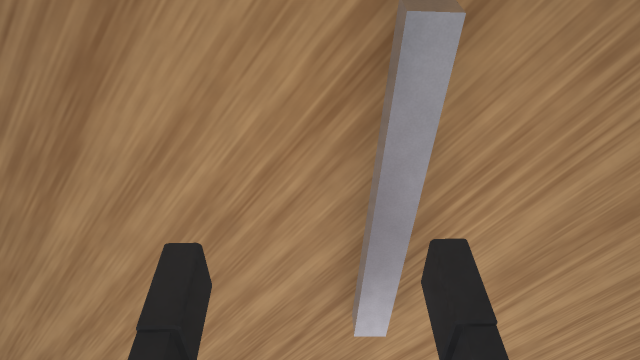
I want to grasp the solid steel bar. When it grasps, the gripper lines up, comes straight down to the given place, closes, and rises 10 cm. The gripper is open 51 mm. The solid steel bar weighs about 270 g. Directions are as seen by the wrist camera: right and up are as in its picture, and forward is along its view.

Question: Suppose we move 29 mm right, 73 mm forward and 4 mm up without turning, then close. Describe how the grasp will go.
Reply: It's held firmly, and lifts cleanly.

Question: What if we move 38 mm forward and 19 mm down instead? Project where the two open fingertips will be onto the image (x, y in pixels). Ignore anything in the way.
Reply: (238, 299) and (396, 296)

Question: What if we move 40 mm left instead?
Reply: (37, 265) and (255, 261)

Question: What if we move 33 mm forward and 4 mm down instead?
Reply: (234, 257) and (399, 254)

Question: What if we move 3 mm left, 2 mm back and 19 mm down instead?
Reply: (192, 348) and (413, 344)
